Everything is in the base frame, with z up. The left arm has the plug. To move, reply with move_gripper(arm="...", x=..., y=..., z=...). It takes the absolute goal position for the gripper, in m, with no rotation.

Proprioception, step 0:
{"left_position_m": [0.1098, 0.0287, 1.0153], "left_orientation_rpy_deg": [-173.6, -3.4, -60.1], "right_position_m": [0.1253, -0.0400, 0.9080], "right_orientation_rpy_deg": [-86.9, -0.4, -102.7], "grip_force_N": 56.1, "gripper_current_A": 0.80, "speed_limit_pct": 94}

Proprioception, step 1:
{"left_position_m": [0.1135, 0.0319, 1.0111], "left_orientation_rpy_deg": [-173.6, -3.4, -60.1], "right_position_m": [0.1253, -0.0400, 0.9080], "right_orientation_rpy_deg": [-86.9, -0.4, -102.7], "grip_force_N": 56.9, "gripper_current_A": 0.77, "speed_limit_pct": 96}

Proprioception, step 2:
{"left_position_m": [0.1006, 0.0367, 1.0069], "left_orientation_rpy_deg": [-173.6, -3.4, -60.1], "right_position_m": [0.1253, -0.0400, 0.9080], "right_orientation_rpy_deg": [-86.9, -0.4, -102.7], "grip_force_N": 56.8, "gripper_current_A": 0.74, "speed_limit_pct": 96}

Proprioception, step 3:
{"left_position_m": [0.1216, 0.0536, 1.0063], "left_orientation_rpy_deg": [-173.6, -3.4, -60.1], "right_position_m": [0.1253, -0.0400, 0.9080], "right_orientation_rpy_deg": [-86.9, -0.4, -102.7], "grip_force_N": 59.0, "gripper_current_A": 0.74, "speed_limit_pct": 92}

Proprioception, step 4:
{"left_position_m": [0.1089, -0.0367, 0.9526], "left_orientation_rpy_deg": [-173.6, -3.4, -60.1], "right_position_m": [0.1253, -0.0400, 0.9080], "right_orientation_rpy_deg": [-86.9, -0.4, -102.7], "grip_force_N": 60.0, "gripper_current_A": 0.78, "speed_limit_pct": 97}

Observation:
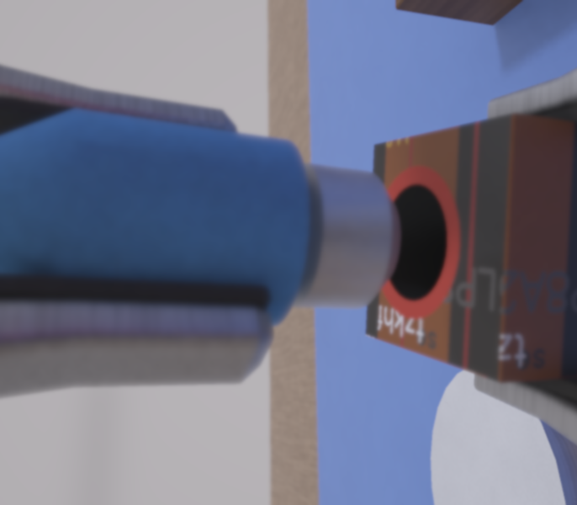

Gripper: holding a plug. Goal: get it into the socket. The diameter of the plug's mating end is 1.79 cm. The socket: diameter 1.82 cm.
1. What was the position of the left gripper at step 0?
[0.1098, 0.0287, 1.0153]
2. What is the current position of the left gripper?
[0.1089, -0.0367, 0.9526]
